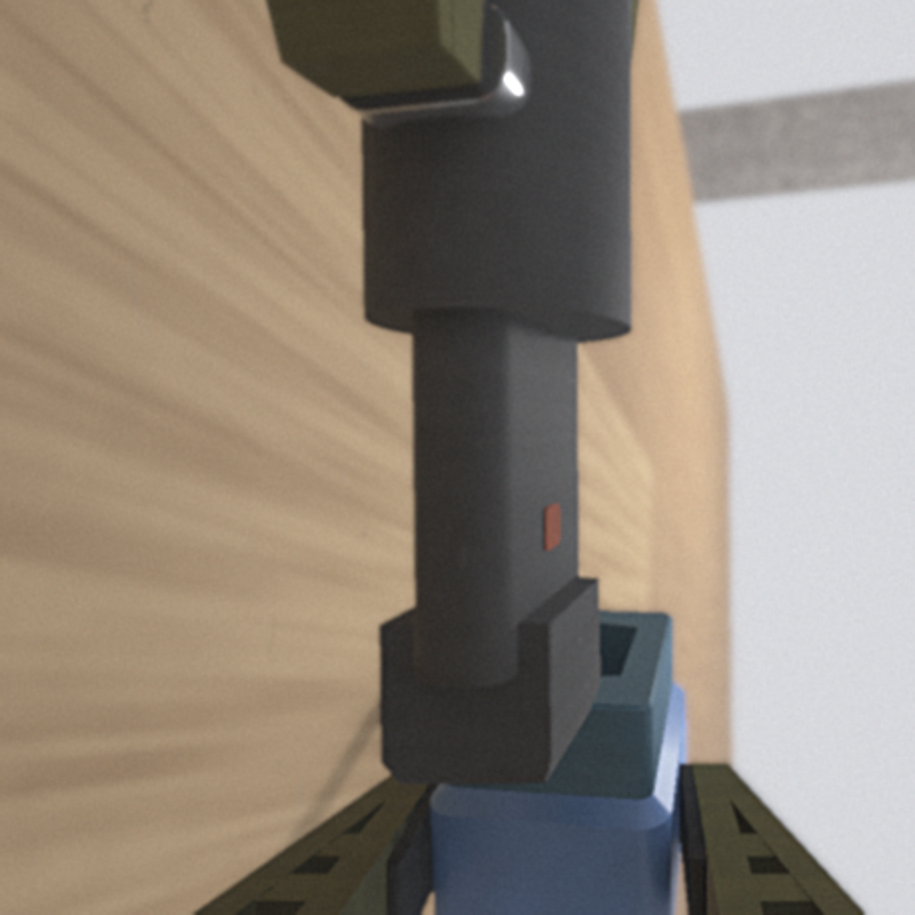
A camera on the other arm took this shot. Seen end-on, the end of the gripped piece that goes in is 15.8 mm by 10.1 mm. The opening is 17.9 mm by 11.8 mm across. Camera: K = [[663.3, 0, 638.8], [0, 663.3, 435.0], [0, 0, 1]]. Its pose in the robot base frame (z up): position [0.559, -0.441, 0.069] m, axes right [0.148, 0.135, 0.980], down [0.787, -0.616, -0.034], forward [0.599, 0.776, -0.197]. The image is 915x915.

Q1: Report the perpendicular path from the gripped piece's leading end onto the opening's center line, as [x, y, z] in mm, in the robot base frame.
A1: [12.9, 19.1, -2.2]
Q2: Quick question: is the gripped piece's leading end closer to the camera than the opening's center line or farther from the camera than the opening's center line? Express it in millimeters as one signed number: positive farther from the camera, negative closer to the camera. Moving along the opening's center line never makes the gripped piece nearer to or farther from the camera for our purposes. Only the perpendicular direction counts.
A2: -23
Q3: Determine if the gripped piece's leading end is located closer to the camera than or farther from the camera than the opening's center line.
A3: Closer
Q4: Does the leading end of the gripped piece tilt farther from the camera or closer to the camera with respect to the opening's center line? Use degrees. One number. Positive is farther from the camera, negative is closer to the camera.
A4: -2
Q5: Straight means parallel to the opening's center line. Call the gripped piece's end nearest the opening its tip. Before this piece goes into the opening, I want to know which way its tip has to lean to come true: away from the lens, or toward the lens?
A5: Away from the lens
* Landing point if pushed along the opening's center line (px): (510, 772)
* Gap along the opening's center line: 3 mm
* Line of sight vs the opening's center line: 69°
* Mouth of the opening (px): (575, 647)
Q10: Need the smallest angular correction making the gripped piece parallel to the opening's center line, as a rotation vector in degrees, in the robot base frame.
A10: [0, 0, 2]
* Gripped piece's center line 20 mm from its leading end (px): (507, 455)
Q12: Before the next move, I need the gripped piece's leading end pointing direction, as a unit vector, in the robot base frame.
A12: [0.80, -0.60, -0.04]
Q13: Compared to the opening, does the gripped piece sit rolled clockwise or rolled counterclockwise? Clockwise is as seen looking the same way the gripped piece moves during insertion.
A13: Clockwise
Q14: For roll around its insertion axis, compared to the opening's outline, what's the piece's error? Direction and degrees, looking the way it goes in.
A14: Clockwise 4°
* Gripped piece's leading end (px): (510, 738)
